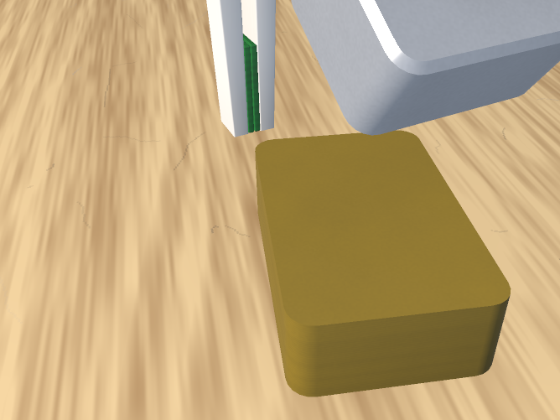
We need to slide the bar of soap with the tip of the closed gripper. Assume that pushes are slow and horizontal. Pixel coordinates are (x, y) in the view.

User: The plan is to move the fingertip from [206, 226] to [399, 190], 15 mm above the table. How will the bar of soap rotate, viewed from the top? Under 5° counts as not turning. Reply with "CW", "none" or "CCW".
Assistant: CW

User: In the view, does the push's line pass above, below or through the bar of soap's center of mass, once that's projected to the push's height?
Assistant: Above it

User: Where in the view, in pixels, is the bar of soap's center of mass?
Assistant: [361, 242]

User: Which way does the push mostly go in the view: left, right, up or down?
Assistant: right
